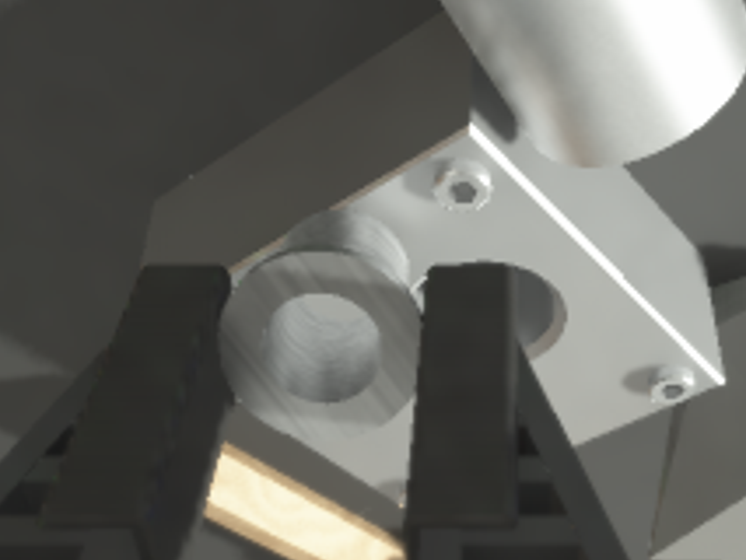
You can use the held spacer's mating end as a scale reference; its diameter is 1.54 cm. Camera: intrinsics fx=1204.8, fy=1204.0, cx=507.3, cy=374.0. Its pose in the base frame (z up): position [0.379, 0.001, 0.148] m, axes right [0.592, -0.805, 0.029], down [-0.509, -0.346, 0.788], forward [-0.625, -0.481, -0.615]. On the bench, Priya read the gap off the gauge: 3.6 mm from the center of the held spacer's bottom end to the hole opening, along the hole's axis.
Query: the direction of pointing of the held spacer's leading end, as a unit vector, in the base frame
[-0.37, -0.26, -0.89]

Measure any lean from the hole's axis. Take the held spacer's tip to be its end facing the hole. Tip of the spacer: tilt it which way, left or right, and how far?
2° to the left

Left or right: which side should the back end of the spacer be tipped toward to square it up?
Right

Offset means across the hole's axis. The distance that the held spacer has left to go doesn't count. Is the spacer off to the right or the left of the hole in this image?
The left

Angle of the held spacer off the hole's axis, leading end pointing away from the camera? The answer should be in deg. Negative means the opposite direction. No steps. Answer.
27

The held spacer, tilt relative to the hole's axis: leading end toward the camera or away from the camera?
Away

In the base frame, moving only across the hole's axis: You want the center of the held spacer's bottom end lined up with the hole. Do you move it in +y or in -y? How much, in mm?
-y, 20.7 mm

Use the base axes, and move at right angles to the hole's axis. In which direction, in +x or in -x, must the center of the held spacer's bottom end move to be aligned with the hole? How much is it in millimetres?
-x, 1.1 mm

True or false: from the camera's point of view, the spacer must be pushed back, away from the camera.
True

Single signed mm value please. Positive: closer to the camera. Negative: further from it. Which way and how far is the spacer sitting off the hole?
11.9
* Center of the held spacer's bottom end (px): (342,272)
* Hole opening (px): (482,319)
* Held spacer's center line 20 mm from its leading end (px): (324,341)
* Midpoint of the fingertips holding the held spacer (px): (333,316)
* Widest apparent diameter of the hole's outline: 148 px
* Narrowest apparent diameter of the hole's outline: 96 px
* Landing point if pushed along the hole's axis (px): (344,250)
